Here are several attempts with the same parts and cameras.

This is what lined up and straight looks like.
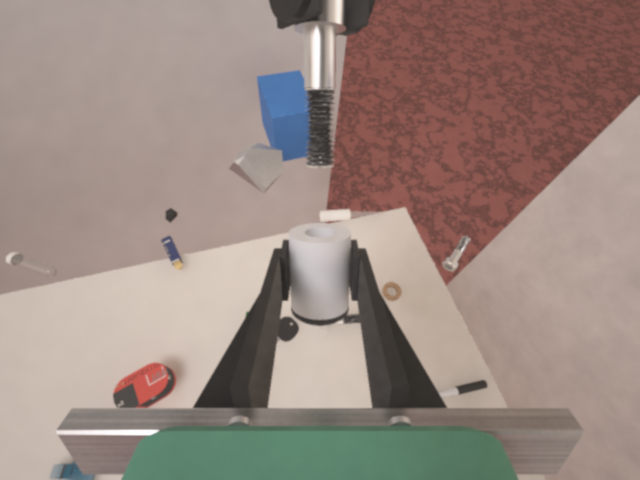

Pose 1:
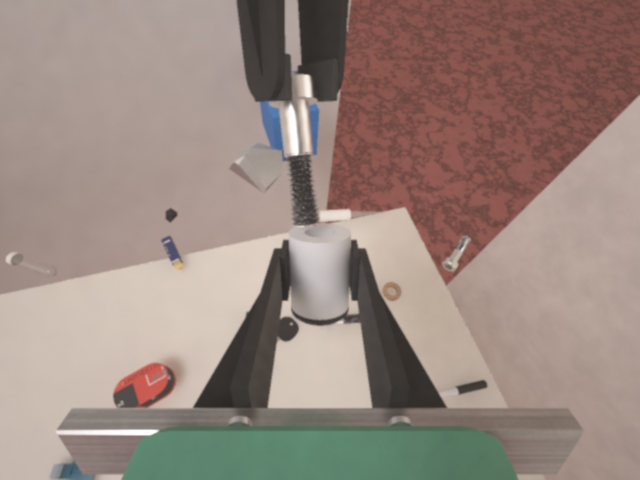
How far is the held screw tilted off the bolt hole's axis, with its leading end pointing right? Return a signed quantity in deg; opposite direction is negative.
5
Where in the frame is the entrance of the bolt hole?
(319, 232)

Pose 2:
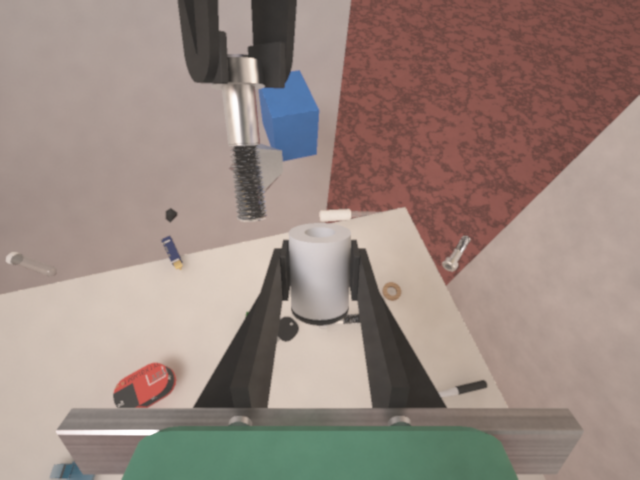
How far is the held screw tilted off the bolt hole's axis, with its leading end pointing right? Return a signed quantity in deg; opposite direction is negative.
2
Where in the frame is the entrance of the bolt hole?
(319, 232)

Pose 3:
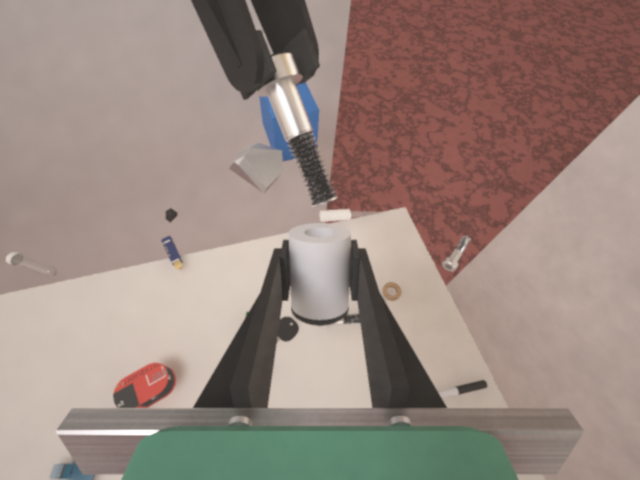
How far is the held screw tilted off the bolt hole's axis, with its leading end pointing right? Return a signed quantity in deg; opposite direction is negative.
21
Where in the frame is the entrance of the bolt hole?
(319, 232)

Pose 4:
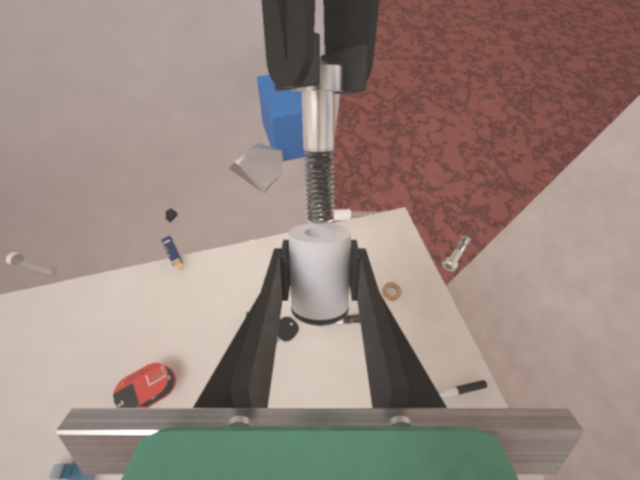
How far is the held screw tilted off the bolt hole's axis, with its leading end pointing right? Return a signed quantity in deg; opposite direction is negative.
1
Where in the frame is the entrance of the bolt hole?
(319, 232)

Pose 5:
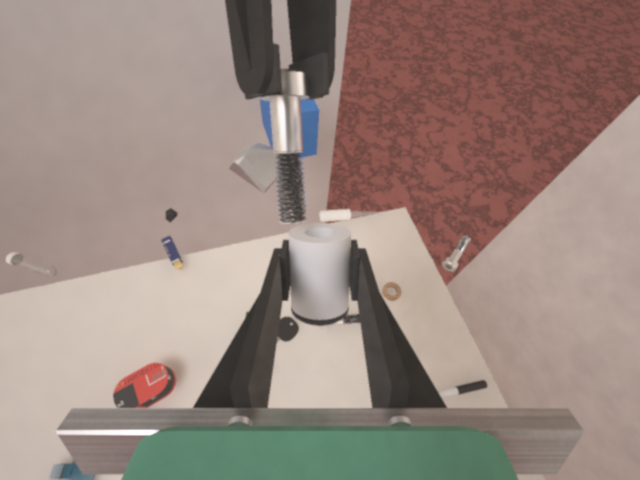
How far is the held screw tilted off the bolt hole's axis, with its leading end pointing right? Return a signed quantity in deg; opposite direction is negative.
2
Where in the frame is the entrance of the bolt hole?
(319, 232)

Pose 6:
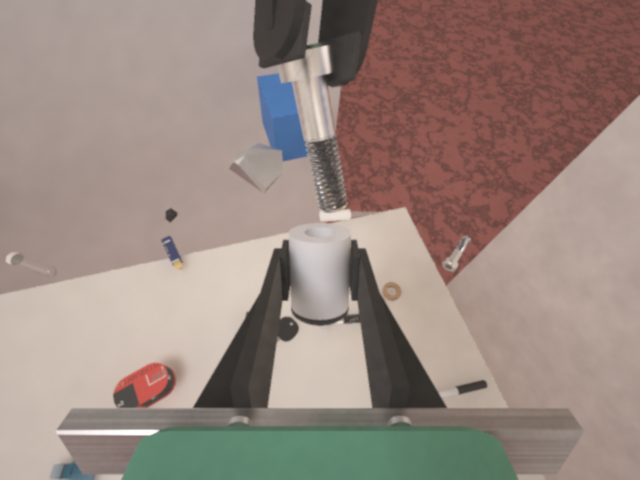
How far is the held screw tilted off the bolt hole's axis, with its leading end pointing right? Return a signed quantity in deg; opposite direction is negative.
11
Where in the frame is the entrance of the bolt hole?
(319, 232)

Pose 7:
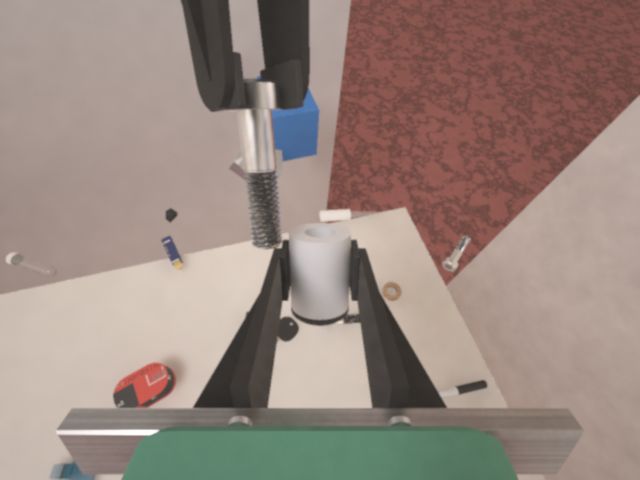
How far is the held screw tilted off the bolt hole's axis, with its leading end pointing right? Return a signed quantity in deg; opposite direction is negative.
2
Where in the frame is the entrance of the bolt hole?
(319, 232)
